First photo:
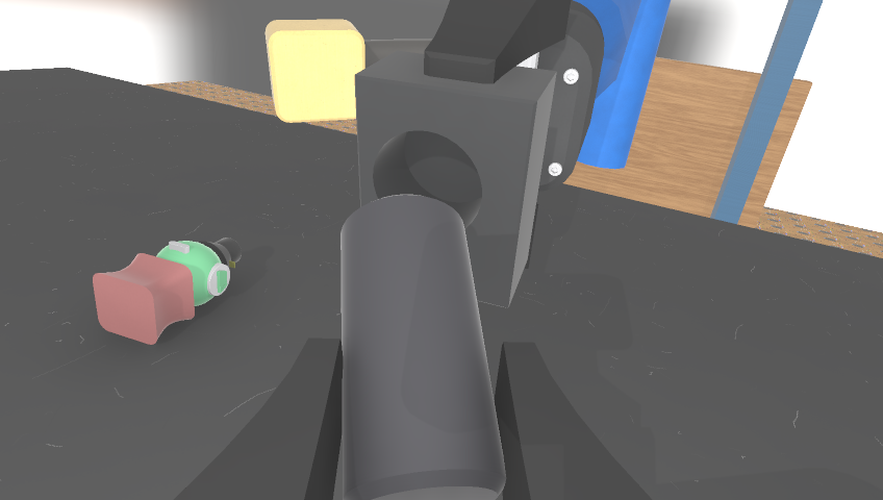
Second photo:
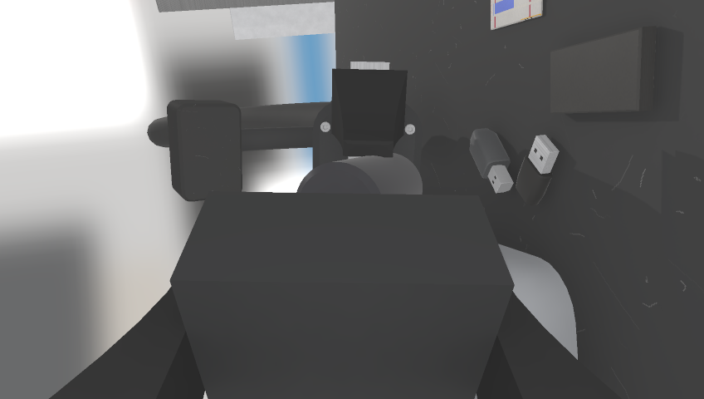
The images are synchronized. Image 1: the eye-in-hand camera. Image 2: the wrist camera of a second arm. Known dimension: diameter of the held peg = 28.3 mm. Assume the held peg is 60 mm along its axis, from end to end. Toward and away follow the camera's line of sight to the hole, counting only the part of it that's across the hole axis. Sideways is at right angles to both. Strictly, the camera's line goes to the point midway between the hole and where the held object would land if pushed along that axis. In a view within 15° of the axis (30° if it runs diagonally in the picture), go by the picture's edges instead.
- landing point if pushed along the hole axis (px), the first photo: (432, 192)
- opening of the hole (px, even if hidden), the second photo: (328, 256)
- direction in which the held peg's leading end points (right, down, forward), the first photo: [-0.11, -0.82, 0.57]
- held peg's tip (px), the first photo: (402, 229)
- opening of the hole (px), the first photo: (425, 187)
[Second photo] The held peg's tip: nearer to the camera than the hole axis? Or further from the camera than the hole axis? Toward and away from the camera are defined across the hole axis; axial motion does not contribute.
further
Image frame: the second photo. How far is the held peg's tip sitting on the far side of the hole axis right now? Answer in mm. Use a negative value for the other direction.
+1.8
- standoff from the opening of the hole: 20.5 mm
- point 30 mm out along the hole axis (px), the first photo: (377, 244)
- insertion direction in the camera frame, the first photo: [0.33, -0.52, 0.79]
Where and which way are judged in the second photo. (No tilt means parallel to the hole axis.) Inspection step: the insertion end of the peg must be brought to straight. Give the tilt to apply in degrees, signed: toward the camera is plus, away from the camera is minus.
-26°
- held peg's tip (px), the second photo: (335, 211)
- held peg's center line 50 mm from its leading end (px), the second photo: (383, 189)
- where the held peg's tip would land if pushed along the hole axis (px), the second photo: (333, 261)
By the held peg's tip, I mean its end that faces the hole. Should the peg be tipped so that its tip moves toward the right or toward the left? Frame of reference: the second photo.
Its tip should move toward the right.
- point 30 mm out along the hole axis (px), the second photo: (332, 187)
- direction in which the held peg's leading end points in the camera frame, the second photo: [-0.35, 0.16, -0.92]
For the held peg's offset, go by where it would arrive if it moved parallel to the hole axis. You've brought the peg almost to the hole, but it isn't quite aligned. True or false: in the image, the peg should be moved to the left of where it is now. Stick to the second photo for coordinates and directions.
True
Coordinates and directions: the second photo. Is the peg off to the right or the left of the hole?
It's off to the right.
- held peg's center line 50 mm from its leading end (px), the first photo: (422, 448)
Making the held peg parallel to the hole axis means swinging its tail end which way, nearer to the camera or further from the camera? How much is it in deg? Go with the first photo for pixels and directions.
nearer, 5 degrees
